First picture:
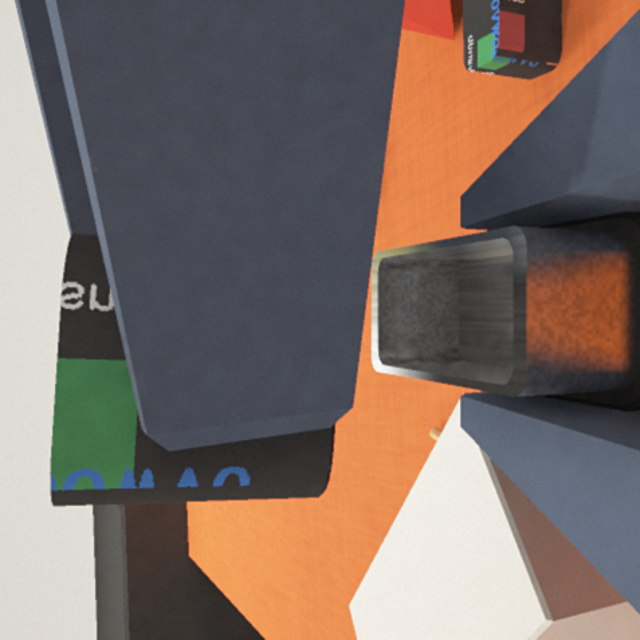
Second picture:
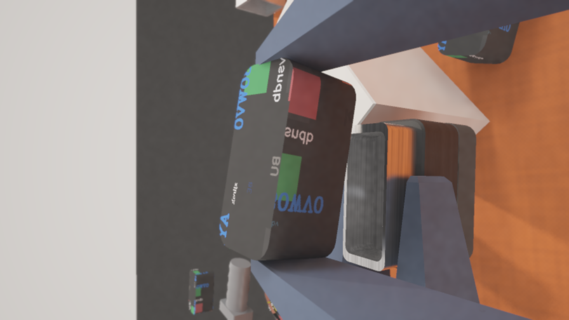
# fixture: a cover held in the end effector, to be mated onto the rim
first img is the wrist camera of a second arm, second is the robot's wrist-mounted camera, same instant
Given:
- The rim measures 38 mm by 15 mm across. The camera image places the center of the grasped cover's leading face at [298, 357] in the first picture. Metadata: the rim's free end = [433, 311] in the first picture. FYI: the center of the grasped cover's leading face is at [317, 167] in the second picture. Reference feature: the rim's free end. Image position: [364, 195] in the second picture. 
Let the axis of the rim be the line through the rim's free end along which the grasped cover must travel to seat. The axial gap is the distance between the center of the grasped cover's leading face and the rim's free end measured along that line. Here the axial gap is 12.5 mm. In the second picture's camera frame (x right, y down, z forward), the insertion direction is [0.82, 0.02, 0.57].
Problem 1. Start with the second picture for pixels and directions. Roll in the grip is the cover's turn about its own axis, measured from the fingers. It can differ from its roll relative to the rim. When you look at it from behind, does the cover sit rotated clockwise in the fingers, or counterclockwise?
clockwise
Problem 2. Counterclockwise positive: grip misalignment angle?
-3°
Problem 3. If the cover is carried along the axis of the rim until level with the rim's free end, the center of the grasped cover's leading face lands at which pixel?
[351, 168]
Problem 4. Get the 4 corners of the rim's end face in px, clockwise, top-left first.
[346, 125], [388, 121], [384, 273], [342, 259]
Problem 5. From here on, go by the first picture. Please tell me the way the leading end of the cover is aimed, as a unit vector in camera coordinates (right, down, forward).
[0.91, 0.06, 0.40]
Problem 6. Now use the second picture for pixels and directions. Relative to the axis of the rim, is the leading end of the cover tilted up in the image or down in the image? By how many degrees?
6° down
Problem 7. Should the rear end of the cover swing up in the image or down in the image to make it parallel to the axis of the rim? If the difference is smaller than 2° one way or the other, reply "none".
down
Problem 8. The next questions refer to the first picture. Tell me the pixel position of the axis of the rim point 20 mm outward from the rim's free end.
[238, 311]
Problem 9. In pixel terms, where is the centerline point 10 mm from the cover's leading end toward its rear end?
[197, 353]
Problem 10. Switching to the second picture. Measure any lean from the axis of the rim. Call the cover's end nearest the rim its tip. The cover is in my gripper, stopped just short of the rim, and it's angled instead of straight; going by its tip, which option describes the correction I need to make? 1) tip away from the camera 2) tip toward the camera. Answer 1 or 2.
2
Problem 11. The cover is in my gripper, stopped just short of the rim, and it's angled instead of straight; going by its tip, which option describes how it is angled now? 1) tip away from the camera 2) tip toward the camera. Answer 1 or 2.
1
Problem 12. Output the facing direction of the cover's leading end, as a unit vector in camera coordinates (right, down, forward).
[0.77, 0.13, 0.62]
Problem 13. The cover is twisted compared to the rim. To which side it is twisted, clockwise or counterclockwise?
Clockwise
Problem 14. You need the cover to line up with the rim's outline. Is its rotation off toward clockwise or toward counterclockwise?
It's off toward clockwise.
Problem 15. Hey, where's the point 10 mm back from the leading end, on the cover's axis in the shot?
[287, 162]
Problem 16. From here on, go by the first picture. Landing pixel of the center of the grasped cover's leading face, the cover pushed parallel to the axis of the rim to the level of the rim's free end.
[408, 354]
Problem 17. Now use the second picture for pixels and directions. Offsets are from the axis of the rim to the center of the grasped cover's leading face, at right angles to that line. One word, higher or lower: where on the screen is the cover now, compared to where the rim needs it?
higher
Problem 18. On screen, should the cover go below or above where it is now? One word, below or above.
below
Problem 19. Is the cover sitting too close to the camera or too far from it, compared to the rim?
Too far
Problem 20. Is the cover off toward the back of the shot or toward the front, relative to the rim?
Toward the back
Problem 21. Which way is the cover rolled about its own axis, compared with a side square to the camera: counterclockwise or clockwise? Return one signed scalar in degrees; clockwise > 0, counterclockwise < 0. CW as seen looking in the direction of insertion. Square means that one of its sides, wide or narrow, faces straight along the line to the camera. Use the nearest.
-2
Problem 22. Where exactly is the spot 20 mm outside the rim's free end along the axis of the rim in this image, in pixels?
[305, 197]
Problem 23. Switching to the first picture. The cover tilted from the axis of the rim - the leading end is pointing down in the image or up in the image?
down
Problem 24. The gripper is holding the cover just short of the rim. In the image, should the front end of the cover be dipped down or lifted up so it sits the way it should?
up
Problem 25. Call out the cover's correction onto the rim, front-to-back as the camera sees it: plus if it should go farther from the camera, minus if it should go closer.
-7.2 mm
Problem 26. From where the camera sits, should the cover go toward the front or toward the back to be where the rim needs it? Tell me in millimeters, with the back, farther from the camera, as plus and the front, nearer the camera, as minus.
-7.2 mm
